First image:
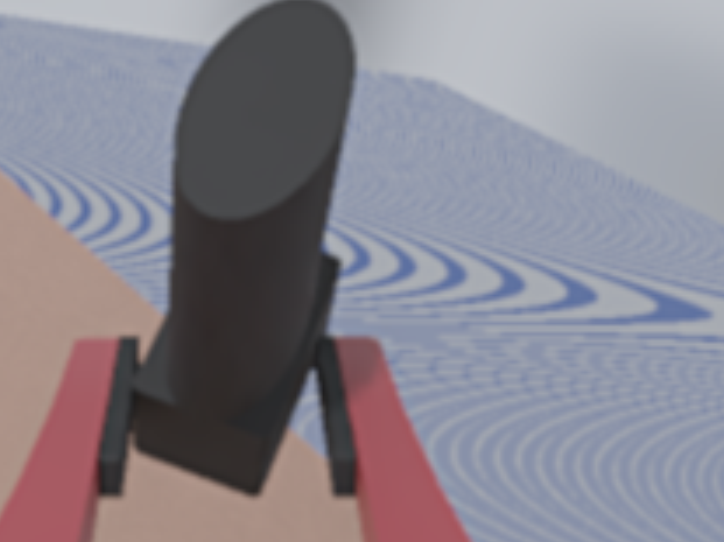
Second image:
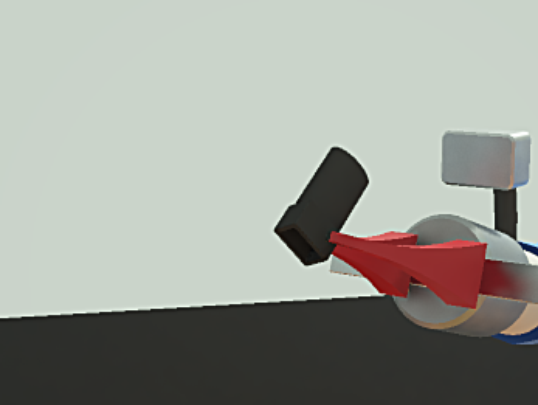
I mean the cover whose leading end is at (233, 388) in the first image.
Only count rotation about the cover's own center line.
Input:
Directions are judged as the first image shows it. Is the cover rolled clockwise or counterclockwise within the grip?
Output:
Clockwise
